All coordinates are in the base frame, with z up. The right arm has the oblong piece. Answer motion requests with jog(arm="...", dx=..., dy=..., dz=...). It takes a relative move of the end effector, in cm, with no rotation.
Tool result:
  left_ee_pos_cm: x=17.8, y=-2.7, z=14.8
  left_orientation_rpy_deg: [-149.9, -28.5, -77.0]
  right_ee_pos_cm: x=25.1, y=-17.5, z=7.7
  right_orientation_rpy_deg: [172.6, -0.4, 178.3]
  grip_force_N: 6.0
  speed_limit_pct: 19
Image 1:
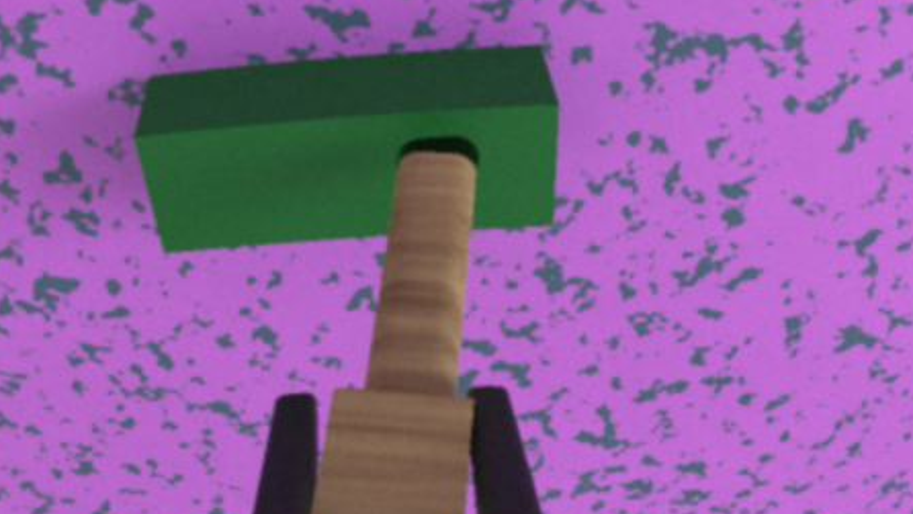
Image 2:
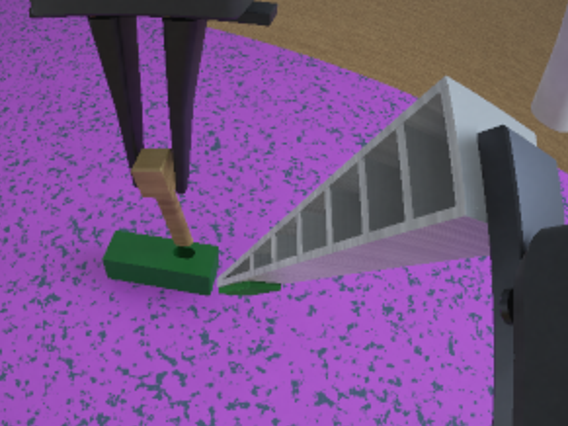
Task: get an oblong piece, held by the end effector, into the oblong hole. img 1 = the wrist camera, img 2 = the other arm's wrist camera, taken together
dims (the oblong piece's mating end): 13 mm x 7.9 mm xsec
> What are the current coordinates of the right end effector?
x=25.1, y=-17.5, z=7.7

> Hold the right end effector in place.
jog(arm="right", dx=0.0, dy=0.0, dz=0.0)

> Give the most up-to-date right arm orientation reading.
[172.6, -0.4, 178.3]
